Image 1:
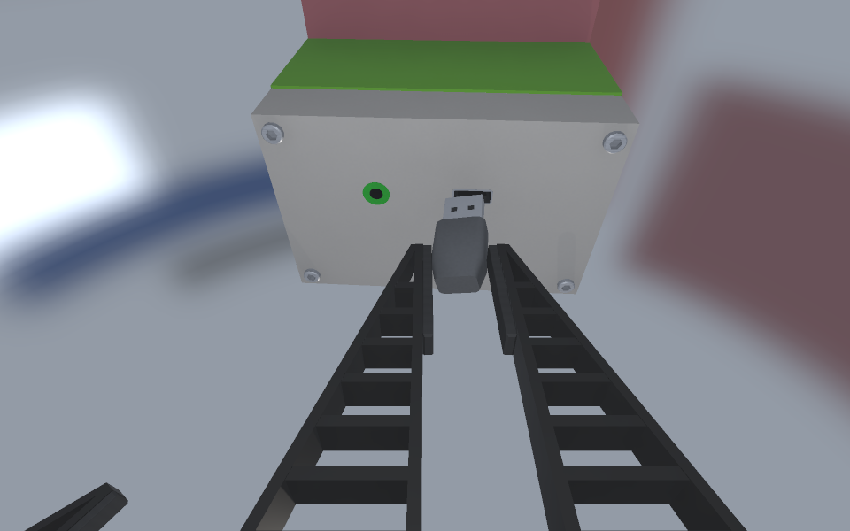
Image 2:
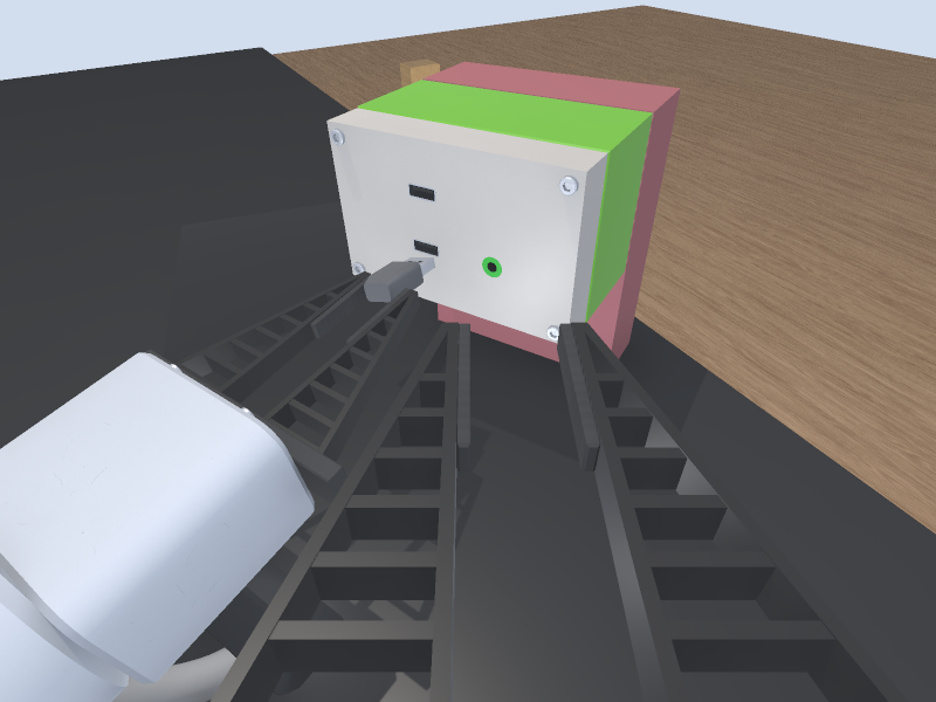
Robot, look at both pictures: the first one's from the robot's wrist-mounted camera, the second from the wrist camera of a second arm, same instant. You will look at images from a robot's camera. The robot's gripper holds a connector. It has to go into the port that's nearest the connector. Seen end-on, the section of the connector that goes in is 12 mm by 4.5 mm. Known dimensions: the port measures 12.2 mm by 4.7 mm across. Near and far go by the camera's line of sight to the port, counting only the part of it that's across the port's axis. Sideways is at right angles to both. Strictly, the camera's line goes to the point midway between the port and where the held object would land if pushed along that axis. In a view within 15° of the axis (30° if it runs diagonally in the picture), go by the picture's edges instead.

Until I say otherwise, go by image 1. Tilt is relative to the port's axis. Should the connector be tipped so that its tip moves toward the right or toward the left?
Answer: Its tip should move toward the left.
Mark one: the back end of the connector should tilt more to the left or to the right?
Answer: right
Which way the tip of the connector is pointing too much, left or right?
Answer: It points too much to the right.
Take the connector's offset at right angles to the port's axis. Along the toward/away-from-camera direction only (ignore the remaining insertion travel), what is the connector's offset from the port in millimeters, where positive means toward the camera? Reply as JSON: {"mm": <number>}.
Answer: {"mm": 3}
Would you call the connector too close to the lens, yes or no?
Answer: Yes
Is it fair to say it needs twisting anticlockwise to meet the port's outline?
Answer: No
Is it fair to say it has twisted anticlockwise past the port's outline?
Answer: Yes
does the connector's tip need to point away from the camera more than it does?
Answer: yes
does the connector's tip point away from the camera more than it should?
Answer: no
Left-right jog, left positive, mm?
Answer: -2 mm
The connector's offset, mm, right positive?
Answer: -2 mm
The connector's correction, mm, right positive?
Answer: 2 mm
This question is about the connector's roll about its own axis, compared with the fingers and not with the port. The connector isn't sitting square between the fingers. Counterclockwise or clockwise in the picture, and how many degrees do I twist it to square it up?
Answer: Clockwise, 14.8°
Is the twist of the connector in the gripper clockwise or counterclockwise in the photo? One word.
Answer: counterclockwise
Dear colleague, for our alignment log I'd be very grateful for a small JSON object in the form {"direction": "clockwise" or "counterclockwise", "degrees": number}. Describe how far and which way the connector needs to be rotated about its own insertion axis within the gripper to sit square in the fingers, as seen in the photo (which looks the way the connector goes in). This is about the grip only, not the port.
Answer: {"direction": "clockwise", "degrees": 14.8}
